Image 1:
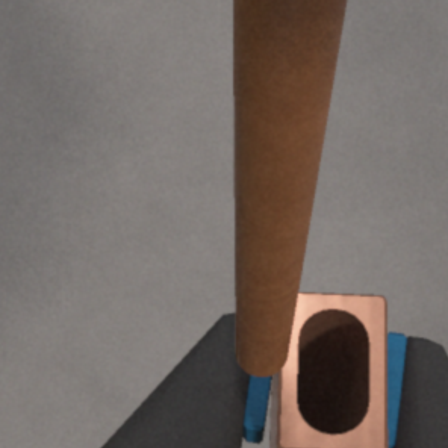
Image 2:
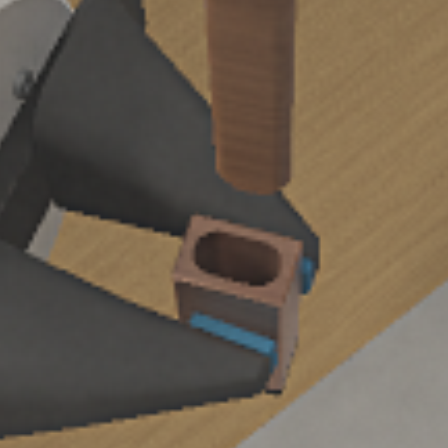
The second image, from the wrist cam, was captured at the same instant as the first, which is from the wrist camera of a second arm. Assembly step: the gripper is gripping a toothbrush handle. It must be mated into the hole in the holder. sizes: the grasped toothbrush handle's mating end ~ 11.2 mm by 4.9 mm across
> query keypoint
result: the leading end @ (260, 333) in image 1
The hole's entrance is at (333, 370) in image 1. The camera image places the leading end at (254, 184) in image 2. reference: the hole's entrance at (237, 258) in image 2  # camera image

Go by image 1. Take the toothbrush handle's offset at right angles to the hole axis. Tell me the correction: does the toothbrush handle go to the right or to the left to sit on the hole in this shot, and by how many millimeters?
To the right, 8 millimeters
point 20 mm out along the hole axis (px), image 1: (354, 301)
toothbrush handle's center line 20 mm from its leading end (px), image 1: (266, 247)
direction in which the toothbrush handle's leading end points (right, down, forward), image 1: [-0.02, 0.29, 0.96]
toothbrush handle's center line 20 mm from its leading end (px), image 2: (252, 112)
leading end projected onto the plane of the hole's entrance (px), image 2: (254, 215)
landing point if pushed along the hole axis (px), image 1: (258, 363)
